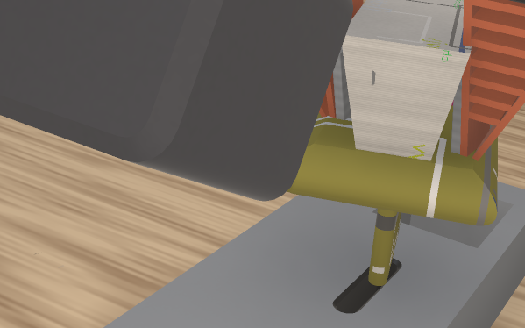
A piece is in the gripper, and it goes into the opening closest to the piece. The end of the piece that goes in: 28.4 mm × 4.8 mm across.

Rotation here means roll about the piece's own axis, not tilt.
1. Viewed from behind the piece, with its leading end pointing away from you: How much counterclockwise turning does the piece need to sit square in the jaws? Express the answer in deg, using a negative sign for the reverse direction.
-18
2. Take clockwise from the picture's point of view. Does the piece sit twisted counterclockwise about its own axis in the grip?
yes
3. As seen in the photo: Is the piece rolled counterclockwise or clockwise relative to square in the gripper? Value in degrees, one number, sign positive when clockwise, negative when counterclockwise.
-18
